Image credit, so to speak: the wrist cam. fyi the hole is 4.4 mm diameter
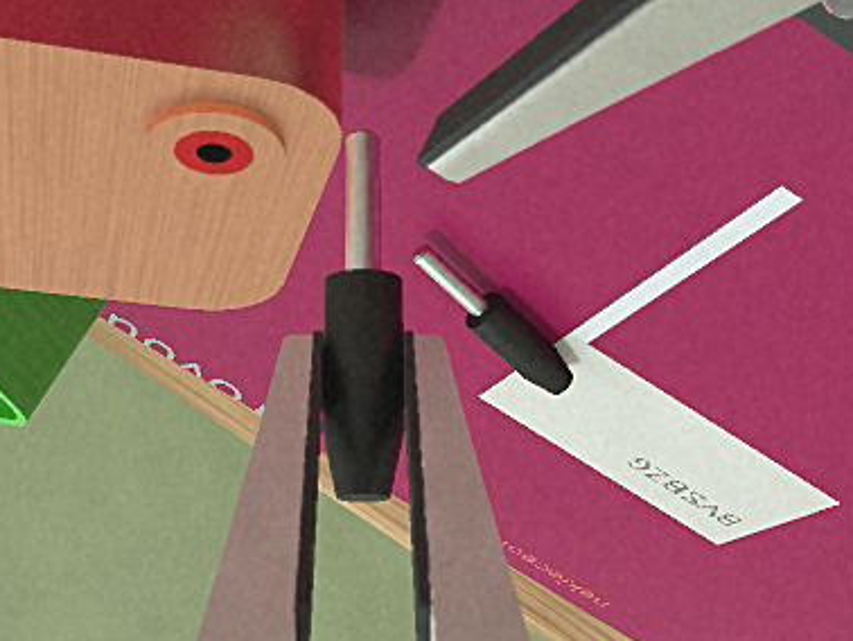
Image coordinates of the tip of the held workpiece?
(363, 134)
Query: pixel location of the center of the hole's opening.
(214, 153)
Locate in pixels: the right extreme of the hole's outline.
(232, 154)
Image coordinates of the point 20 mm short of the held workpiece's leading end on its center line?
(363, 298)
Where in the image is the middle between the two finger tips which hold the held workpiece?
(363, 354)
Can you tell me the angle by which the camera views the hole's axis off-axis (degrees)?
57°
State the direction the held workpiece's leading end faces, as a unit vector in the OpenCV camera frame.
[0.00, -0.93, 0.36]
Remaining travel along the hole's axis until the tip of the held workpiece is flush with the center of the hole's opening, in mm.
0 mm
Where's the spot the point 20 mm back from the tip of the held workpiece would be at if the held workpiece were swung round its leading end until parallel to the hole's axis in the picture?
(361, 287)
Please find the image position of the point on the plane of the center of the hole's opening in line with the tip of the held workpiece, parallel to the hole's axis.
(363, 132)
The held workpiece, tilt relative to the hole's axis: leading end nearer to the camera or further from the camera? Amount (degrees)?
Nearer, 9°
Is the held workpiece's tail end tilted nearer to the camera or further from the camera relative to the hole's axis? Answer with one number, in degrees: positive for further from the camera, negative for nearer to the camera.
9
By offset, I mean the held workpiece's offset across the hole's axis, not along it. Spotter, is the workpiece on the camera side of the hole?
Yes
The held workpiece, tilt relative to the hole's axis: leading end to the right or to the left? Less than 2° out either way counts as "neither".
neither
